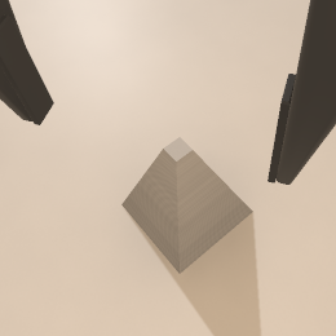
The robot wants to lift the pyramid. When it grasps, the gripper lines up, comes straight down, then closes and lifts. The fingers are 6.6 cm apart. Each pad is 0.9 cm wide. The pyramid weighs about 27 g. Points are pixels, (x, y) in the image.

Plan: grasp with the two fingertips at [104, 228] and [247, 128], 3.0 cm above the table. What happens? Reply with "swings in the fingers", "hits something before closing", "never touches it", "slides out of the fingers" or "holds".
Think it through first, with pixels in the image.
Way in: clear.
The fingers overlap it by 1.7 cm from their tips.
Width at the pads: 1.8 cm
Once gripped, the pads press on it about 20° from head-on.
Weight: about 27 g
Center of mass: [184, 193], 0.1 cm horizontally from the middle of where it's gripped
The pads can hold that.
Answer: holds
